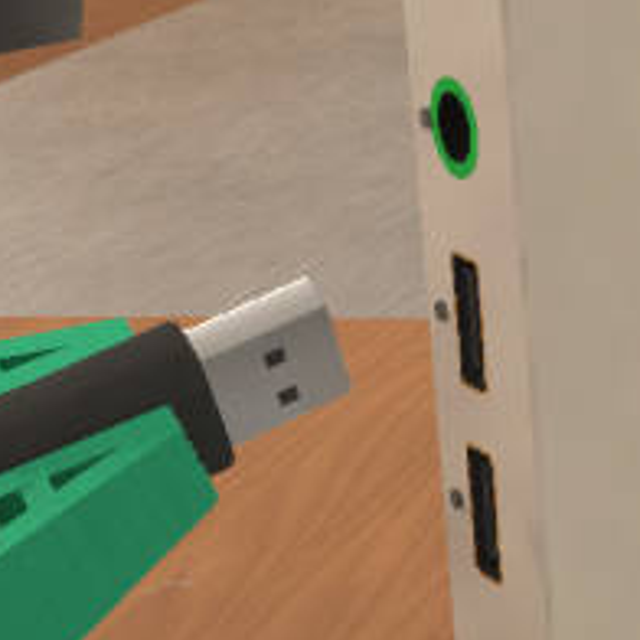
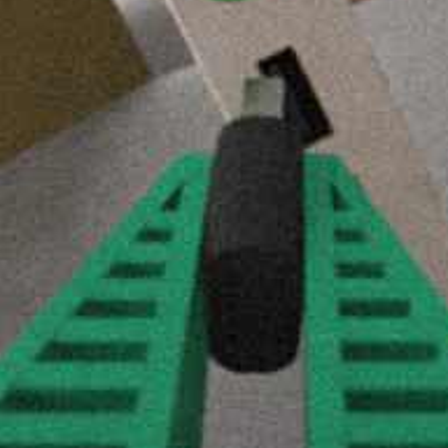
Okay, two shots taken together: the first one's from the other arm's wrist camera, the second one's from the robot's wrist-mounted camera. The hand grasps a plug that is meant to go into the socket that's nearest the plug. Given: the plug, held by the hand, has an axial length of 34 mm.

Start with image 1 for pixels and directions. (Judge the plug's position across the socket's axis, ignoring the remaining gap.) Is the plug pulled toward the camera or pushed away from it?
pushed
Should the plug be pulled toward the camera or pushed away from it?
pulled
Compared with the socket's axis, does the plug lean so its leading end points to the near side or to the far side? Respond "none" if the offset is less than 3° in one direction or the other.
near side
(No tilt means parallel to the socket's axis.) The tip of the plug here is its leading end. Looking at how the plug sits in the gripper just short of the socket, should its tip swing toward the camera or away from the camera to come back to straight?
Its tip should swing 16.0° away from the camera.
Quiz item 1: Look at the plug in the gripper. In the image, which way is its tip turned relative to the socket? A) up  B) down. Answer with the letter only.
A
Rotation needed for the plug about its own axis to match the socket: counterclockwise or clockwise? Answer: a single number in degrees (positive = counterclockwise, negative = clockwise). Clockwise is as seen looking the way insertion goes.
25.3
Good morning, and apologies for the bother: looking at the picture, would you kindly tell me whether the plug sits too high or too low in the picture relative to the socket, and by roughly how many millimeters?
Too high, by 2.0 mm
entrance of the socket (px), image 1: [469, 323]
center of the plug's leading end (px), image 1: [332, 333]
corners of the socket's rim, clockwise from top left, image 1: [451, 252], [477, 263], [487, 394], [462, 381]
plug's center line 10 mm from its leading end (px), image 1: [227, 381]
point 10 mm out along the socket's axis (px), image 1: [369, 347]
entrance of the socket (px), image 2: [295, 98]
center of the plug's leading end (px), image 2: [264, 123]
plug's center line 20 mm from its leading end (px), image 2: [258, 221]
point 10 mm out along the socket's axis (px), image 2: [299, 109]
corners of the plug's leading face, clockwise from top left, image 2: [243, 77], [283, 77], [283, 167], [246, 167]
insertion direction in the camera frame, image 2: [-0.06, -0.21, 0.97]
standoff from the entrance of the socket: 11.6 mm
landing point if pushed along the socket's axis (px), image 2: [262, 108]
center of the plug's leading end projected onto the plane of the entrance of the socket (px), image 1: [447, 306]
